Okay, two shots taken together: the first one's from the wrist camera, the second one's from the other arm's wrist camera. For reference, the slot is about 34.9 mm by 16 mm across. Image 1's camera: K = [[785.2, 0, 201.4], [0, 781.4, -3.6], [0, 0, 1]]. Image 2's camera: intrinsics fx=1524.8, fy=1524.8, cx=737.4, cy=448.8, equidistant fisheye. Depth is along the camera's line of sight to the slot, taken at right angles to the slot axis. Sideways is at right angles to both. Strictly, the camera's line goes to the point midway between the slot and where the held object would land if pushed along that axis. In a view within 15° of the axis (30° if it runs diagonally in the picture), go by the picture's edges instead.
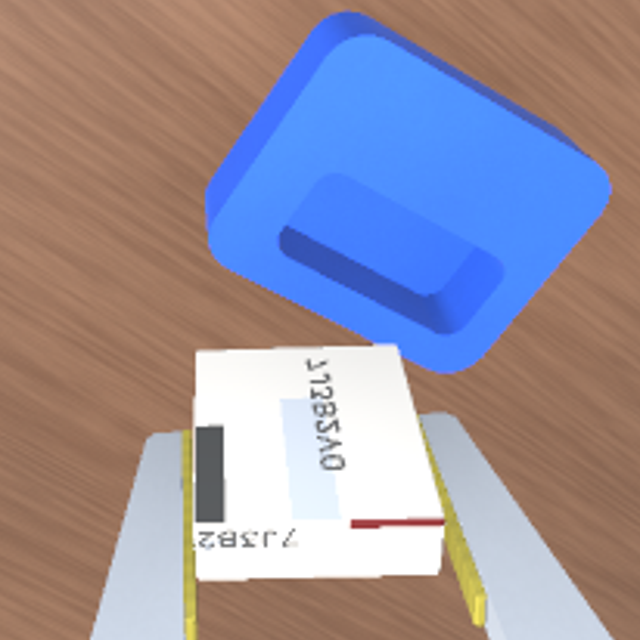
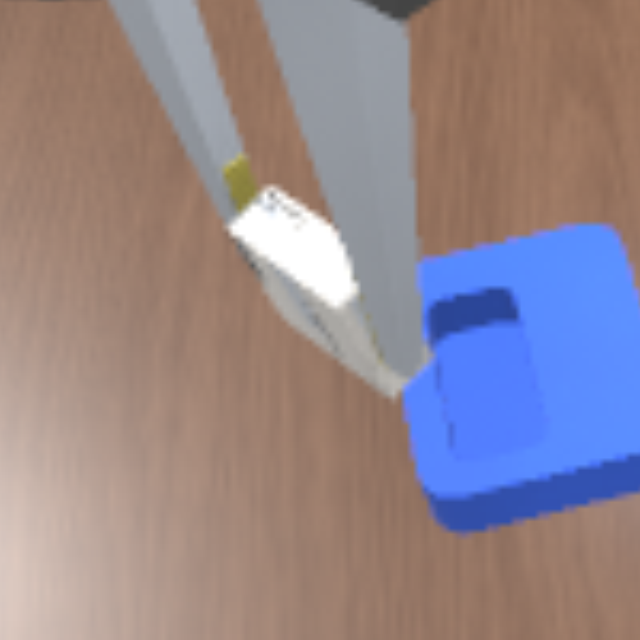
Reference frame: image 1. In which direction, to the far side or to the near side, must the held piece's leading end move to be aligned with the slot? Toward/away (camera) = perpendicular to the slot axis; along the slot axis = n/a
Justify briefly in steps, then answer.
Image 1: leading end at [296, 371], slot at [392, 257]
Image 2: leading end at [356, 337], slot at [484, 370]
Let g be the gap along the axis, d the offset away from image 1's camera, and s the offset to the right in image 1
s ≈ -19.0 mm
In image 1 it looks 9.3 mm out along the axis: 0.61 g + 0.78 d + 0.09 s = 9.3
In image 2 it looks 10.6 mm out along the axis: 0.61 g - 0.59 d - 0.52 s = 10.6
Solving: g = 8.4 mm, d = 7.5 mm
Answer: Near side
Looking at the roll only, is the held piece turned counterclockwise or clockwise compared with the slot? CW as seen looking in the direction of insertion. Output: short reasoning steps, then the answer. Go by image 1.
Across its leading end, its midline runs from [197, 374] to [396, 368]
Matched to the slot, that would run from [212, 332] to [376, 408]
So it's rolled about 35° counterclockwise
Answer: Counterclockwise
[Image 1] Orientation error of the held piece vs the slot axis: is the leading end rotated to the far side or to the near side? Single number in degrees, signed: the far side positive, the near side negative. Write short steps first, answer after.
If it were straight, the held piece would be seen about 43° from end-on
It's seen about 49° from end-on
Its back end leans 49 - 43 = 6° to the far side, so its leading end points to the near side
Answer: -6
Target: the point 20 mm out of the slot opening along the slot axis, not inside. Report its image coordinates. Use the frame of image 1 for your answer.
[436, 350]
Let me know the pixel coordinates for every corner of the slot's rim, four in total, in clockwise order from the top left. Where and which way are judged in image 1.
[328, 165], [514, 266], [452, 341], [268, 247]
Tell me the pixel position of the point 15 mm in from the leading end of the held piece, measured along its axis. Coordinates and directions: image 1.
[308, 468]
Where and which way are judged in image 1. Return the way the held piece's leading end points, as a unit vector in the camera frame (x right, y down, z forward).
[0.01, -0.39, 0.92]
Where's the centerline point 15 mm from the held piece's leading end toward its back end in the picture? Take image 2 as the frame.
[325, 283]
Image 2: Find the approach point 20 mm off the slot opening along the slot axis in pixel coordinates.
[465, 295]
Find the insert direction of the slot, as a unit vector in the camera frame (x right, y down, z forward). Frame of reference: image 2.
[0.01, 0.55, 0.84]
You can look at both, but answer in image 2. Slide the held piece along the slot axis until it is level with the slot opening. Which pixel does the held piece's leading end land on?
[367, 367]
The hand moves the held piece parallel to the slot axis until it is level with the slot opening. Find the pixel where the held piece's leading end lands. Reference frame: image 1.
[287, 332]
